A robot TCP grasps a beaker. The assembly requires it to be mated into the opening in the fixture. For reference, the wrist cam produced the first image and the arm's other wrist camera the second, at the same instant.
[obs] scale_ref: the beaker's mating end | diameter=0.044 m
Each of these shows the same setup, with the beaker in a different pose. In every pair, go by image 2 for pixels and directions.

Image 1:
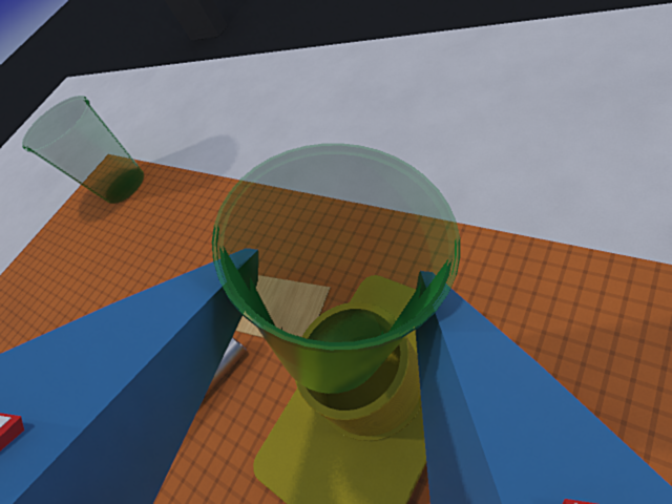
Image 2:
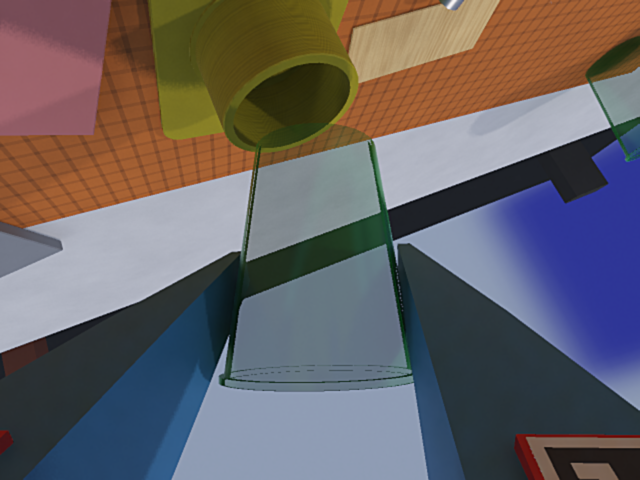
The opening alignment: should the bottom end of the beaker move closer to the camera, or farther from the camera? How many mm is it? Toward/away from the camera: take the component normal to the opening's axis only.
0 mm
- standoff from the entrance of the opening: 20 mm

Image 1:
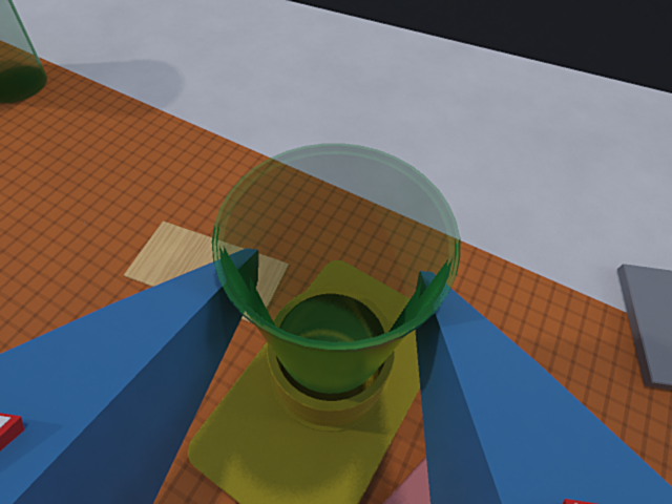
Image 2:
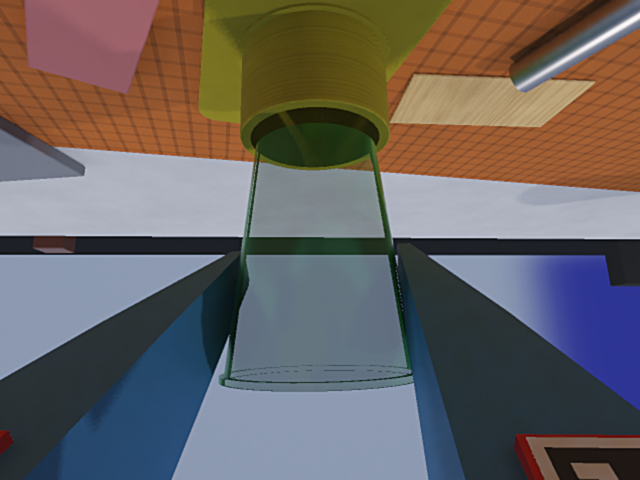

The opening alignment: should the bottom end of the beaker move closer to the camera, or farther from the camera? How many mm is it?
0 mm
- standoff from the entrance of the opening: 5 mm

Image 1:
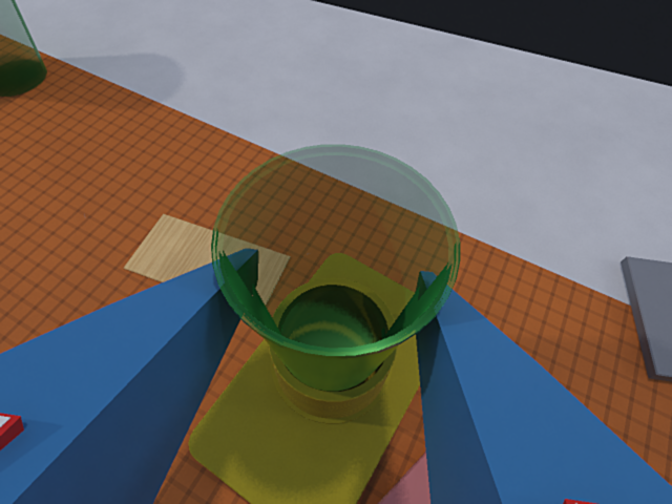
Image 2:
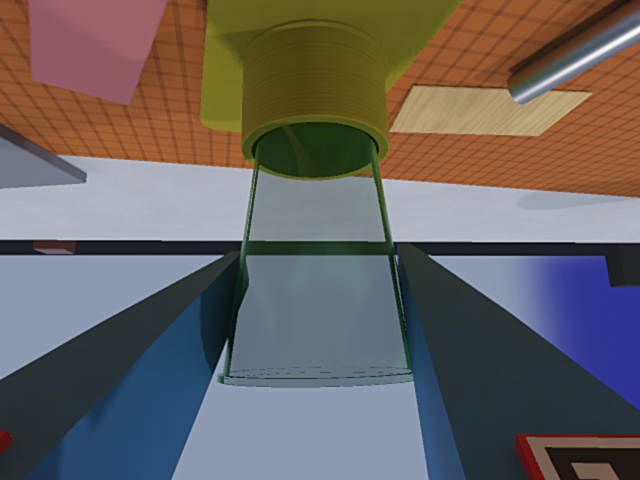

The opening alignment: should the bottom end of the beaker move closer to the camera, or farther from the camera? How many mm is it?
farther, 2 mm
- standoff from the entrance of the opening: 1 mm

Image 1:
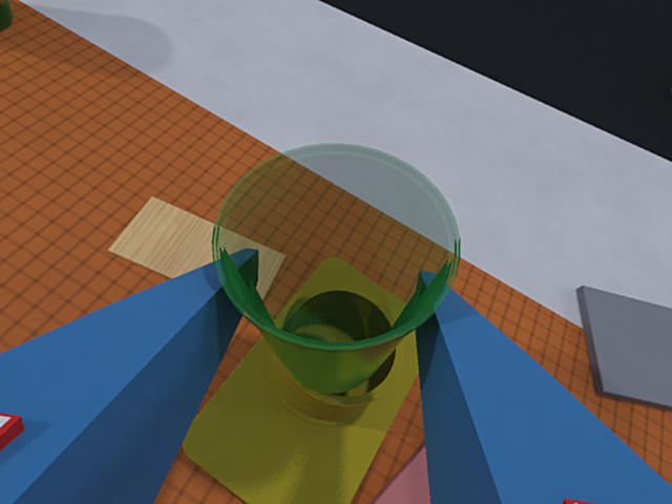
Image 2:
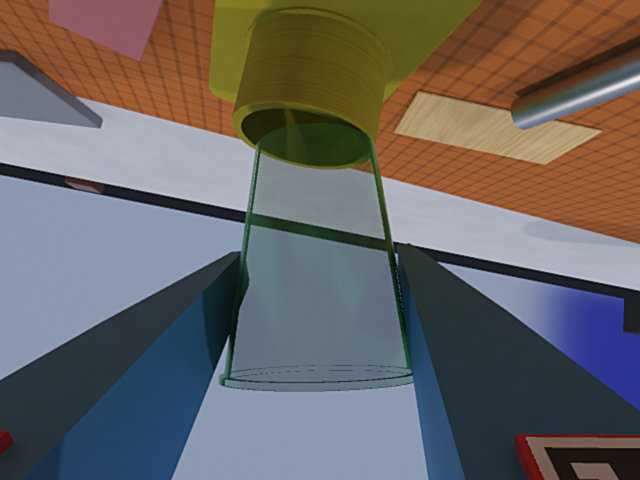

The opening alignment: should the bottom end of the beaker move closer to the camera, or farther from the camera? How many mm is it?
farther, 5 mm
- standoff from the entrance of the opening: 5 mm

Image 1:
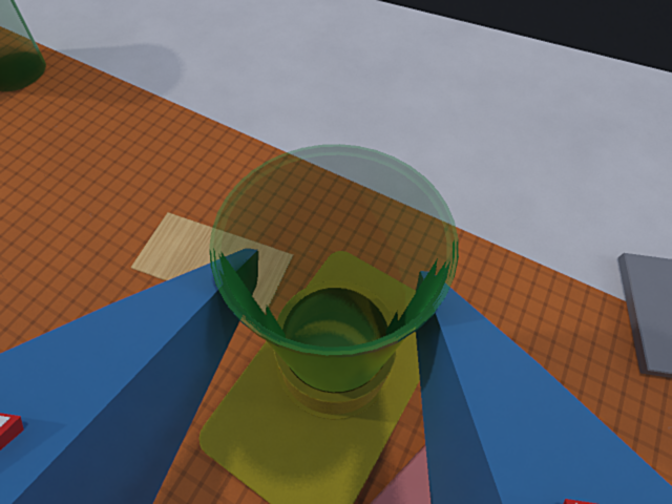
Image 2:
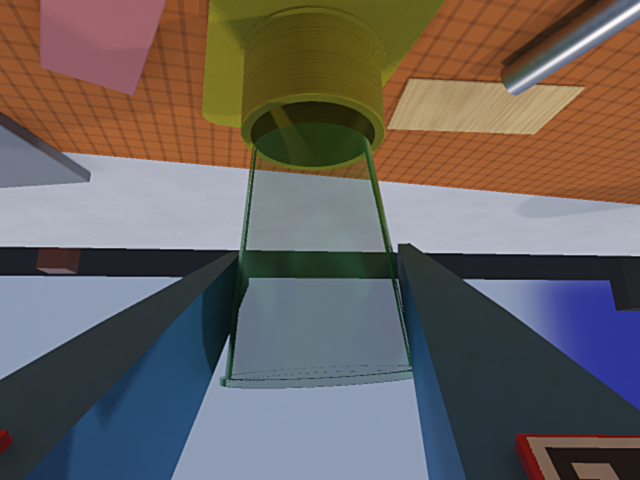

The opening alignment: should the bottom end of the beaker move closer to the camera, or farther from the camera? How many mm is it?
farther, 3 mm
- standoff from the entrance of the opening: 8 mm

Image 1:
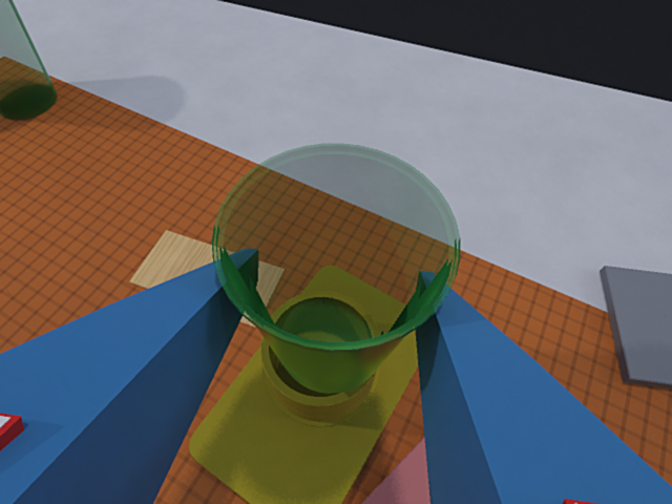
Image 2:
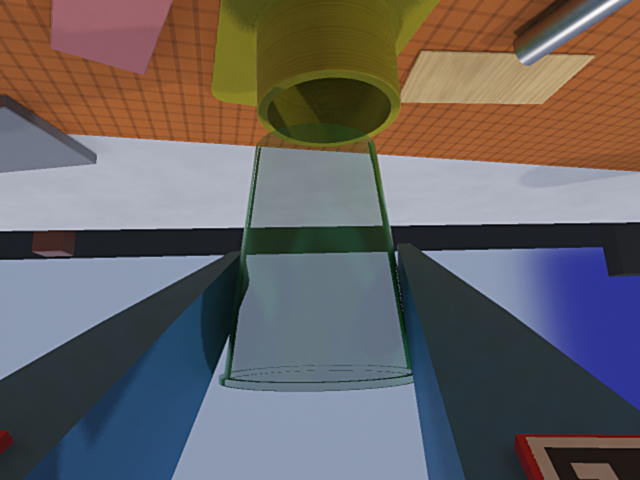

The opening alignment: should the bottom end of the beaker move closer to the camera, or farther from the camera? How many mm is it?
farther, 3 mm
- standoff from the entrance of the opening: 17 mm
